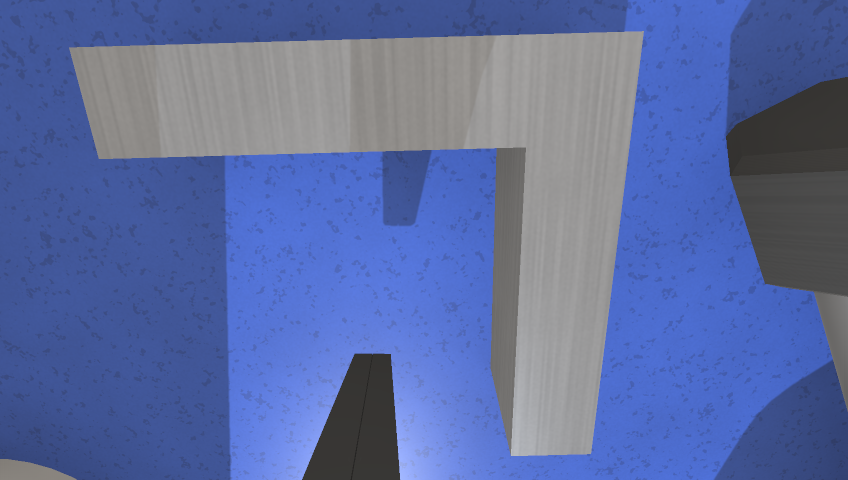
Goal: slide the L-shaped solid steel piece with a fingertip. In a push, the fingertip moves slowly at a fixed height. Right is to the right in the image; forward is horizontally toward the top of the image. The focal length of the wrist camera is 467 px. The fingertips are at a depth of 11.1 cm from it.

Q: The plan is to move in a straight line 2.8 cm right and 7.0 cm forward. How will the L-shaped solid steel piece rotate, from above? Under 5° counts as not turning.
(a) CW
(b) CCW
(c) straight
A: c
